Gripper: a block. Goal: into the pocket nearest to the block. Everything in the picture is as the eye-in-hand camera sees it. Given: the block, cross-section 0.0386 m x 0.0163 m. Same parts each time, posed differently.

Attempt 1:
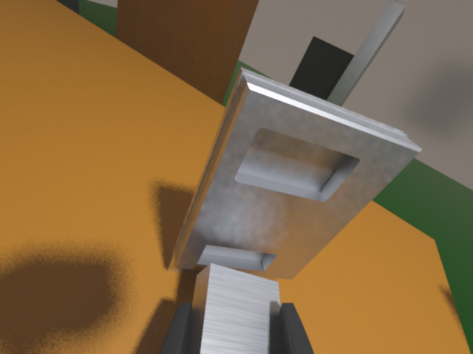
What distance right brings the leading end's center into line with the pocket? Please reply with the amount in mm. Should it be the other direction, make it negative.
+1.0

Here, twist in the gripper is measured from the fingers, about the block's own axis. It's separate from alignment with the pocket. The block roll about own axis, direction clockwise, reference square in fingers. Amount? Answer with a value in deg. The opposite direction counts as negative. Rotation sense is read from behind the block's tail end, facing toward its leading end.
+30.2

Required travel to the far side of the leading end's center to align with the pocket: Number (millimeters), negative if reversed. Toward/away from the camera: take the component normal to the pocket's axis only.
-2.0

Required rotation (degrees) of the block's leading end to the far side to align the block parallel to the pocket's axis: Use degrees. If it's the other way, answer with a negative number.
+4.6
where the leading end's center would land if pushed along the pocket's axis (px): (236, 261)

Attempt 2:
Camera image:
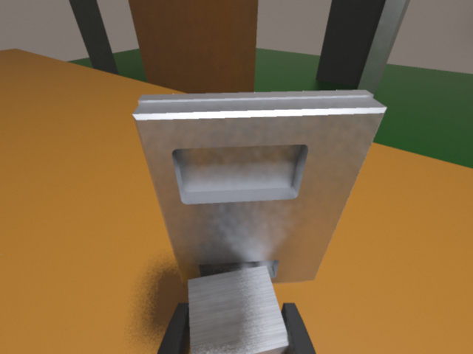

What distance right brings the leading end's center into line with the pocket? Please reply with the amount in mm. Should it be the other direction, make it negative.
+5.9

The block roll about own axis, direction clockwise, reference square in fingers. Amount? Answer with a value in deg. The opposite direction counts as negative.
+0.5

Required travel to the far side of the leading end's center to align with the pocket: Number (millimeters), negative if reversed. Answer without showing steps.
-1.7

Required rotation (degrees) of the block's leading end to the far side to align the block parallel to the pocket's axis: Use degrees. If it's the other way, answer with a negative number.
+3.2
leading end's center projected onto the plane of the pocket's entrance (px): (228, 274)

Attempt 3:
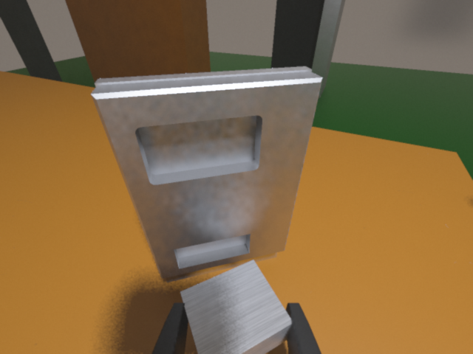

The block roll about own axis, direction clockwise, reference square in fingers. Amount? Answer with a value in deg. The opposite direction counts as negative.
-1.0

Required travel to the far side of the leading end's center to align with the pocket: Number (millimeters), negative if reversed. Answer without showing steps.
-7.4

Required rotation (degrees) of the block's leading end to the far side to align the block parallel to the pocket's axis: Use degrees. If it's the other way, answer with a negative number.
-2.3
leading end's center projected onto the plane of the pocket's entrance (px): (215, 259)

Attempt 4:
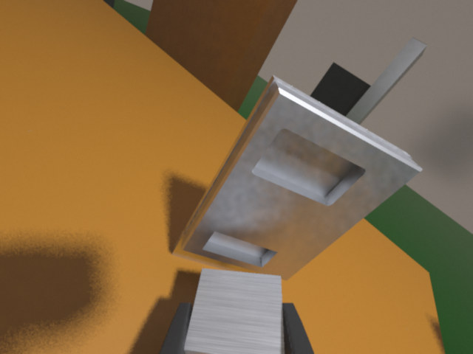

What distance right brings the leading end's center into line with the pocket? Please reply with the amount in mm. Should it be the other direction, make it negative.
-0.1

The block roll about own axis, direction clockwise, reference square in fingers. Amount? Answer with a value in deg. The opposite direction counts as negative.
-0.2

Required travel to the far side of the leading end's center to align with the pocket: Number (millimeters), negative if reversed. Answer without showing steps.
+0.3

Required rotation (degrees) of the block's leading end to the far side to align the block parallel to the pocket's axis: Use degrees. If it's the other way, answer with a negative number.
+3.1
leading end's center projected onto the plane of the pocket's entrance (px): (240, 250)

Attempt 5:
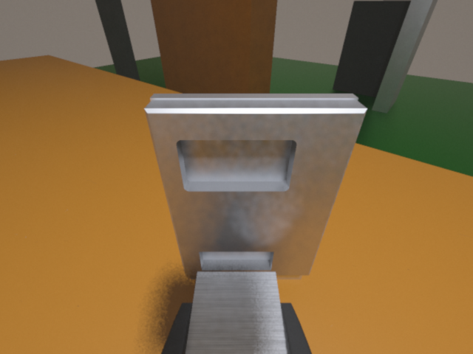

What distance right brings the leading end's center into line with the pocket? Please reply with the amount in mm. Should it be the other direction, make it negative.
0.0

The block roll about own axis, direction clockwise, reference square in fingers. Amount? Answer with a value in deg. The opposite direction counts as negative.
0.0

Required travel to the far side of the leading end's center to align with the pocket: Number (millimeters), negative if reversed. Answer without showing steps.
0.0

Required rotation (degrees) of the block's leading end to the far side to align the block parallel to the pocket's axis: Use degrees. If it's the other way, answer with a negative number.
0.0
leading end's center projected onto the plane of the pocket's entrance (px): (236, 261)

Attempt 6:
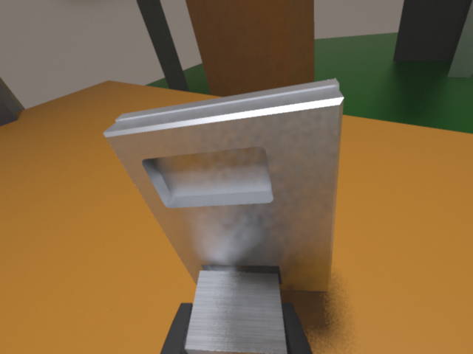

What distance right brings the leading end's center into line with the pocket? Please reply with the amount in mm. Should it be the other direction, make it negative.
+1.3

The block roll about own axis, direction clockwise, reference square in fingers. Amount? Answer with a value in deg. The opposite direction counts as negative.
+0.4

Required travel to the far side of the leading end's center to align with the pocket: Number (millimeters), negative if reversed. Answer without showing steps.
-2.5

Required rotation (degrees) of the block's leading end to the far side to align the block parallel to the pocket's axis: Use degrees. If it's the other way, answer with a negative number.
-5.8
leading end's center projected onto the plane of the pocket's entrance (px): (239, 276)

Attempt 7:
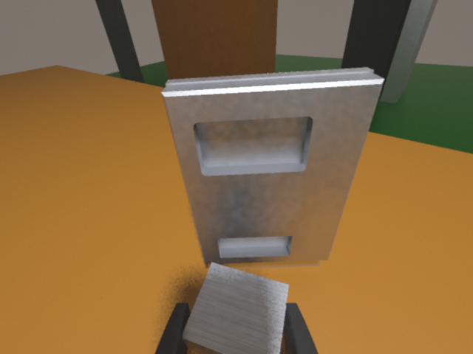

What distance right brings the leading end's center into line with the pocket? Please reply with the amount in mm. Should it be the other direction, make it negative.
+4.4

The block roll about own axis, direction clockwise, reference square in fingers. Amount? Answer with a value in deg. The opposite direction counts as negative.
-0.8

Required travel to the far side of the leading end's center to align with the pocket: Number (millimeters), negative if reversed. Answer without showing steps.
-4.3

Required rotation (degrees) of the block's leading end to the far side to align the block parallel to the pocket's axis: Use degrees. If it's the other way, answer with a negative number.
+3.9
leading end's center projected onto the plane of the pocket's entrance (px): (247, 252)
